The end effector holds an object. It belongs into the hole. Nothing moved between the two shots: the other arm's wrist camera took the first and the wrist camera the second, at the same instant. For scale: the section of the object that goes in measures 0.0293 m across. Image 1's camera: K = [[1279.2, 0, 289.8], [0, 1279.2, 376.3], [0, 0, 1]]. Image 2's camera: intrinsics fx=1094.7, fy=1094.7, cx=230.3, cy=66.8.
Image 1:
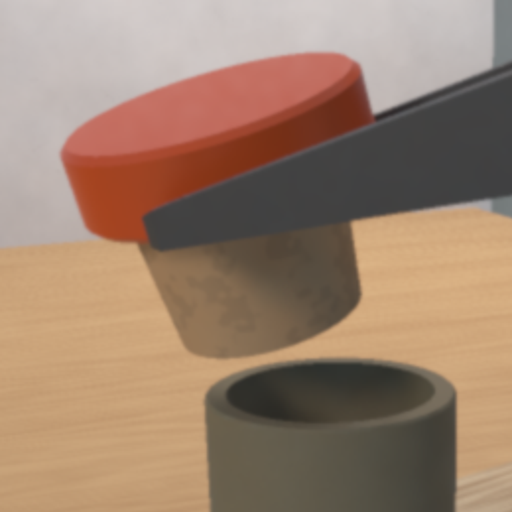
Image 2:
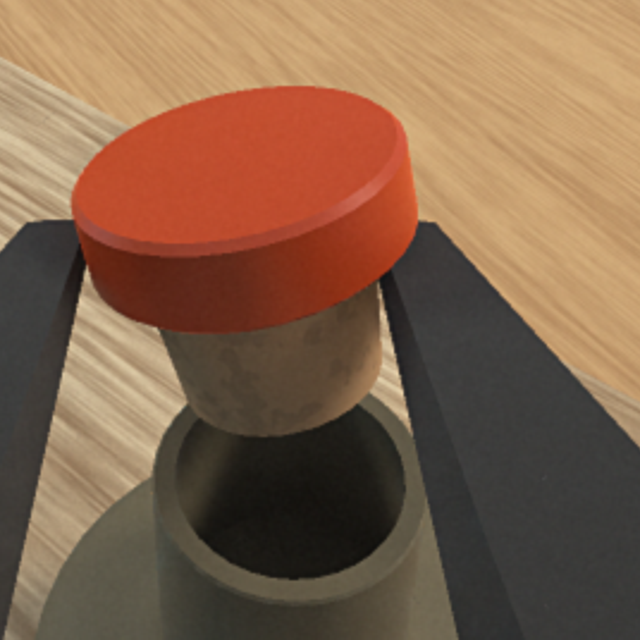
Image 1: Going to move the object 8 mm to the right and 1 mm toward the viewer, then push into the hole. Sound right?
Not yet. Swing the object's top 13.4° to the right and 8.8° away from the viewer, pivoting on its bottom. Then make that move, and guide it straight in.
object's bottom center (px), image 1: (271, 314)
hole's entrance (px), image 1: (329, 390)
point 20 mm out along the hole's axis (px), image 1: (326, 251)
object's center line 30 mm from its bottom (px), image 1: (210, 110)
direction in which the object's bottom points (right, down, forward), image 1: [0.26, 0.87, 0.41]
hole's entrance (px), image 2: (289, 472)
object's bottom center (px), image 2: (282, 366)
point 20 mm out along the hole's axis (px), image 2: (294, 365)
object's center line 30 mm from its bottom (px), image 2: (237, 164)
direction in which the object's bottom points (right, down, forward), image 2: [0.20, 0.91, 0.36]
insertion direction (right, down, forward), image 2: [0.00, 0.84, 0.54]
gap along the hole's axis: 11 mm
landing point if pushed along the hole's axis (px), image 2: (280, 422)
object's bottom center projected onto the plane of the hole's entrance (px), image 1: (274, 390)
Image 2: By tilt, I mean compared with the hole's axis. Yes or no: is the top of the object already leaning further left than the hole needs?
yes
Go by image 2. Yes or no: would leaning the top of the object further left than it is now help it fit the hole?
no
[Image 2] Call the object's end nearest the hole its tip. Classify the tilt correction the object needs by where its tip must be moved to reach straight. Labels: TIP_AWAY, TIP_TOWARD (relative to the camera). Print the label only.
TIP_AWAY
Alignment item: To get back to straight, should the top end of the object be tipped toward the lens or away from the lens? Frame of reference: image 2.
The top end should be tipped 10.3° toward the lens.
